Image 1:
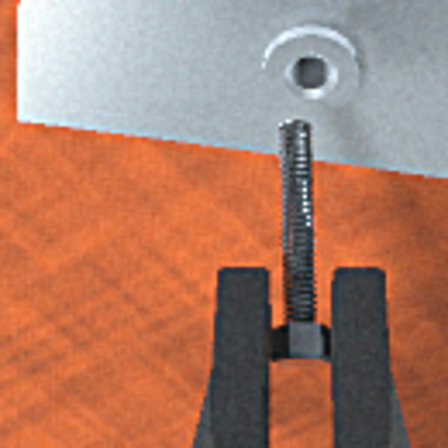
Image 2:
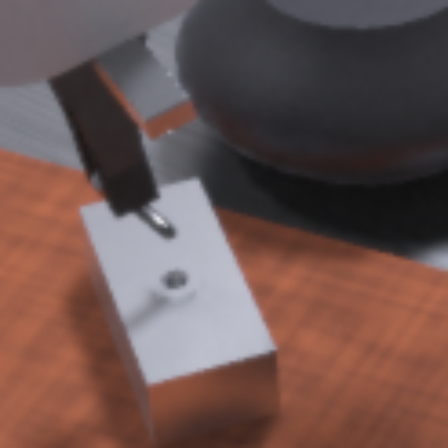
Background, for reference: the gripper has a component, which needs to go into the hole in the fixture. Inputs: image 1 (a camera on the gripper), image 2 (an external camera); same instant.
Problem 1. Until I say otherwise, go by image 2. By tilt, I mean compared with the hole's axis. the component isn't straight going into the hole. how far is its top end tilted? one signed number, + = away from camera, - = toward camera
-14°
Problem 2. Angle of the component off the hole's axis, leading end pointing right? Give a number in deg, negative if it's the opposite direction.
30
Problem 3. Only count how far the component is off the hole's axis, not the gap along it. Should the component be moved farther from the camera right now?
No
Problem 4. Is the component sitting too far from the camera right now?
Yes
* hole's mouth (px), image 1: [310, 76]
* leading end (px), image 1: [295, 125]
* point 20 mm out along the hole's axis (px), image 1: [312, 168]
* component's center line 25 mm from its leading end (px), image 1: [300, 328]
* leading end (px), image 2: [171, 233]
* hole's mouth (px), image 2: [175, 279]
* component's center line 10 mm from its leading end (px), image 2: [147, 214]
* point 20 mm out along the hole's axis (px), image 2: [168, 214]
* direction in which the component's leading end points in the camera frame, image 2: [0.43, 0.57, 0.70]
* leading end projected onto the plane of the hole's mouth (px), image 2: [175, 273]
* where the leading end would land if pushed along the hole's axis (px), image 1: [296, 71]
